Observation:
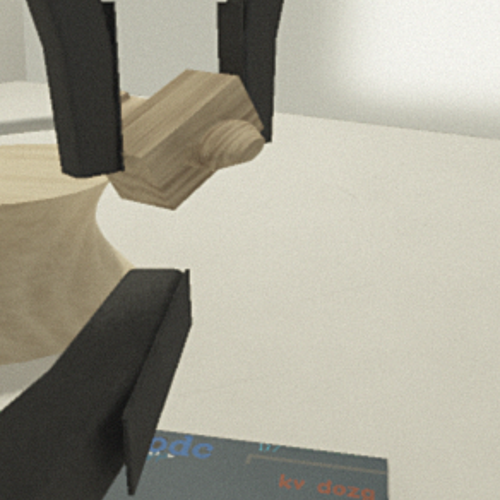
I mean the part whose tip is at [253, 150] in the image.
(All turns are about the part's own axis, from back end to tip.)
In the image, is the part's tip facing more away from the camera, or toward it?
Toward
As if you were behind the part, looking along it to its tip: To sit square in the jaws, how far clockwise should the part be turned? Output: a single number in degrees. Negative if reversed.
-29.0
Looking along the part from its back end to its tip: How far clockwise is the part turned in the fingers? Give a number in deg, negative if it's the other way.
29.0
